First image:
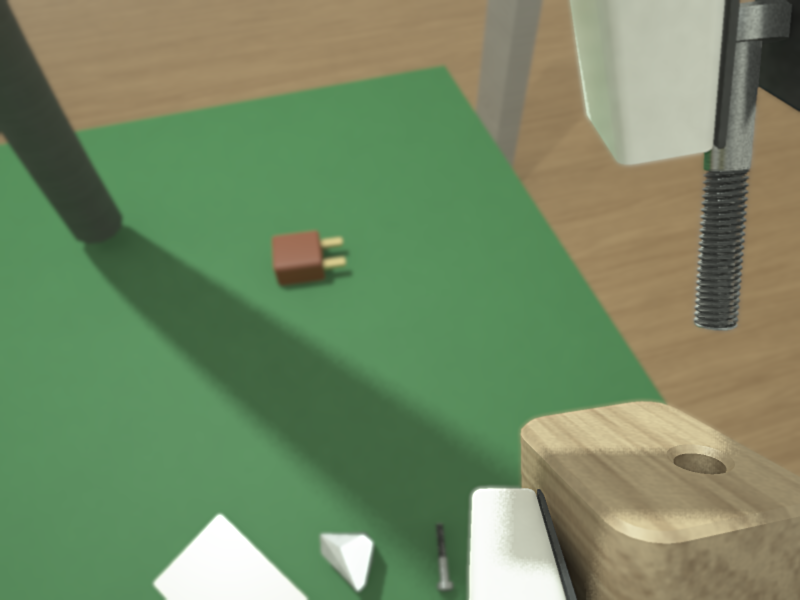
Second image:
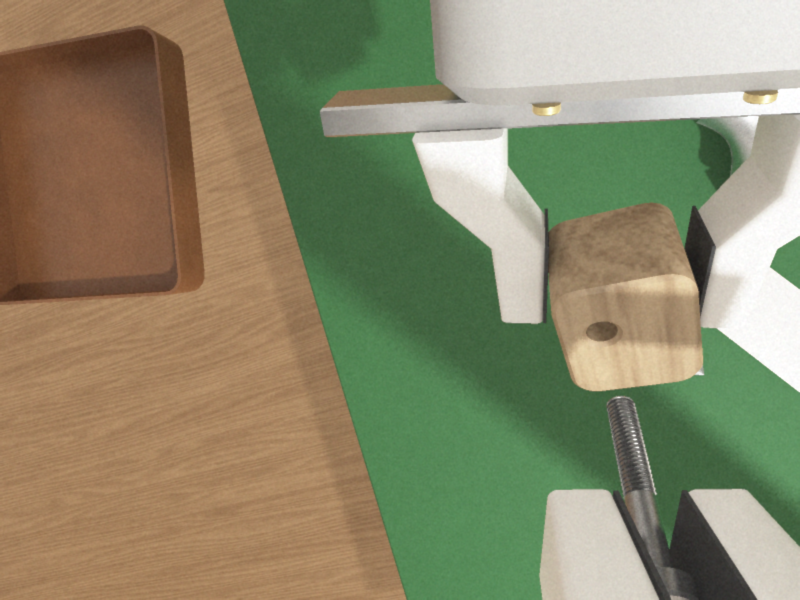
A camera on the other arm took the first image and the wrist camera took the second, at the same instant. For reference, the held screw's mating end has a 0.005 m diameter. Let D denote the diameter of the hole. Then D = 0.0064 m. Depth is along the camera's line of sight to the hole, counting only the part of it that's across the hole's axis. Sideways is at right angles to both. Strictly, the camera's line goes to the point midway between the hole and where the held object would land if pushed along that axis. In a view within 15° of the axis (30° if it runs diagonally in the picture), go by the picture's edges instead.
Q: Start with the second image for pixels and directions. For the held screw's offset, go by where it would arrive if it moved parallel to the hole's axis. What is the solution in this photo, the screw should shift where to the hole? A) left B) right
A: A
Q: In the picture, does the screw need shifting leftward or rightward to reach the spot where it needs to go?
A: It needs shifting leftward.
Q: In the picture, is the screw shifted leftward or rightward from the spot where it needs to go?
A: It's shifted rightward.
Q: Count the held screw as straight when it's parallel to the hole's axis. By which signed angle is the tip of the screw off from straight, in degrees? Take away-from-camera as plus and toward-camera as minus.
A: +3°
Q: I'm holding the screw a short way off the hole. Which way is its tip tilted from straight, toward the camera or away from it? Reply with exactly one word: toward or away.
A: away
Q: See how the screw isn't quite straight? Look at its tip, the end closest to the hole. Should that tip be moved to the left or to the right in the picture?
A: Right
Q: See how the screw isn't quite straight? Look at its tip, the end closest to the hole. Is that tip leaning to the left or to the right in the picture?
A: Left
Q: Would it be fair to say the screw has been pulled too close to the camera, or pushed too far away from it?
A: pulled
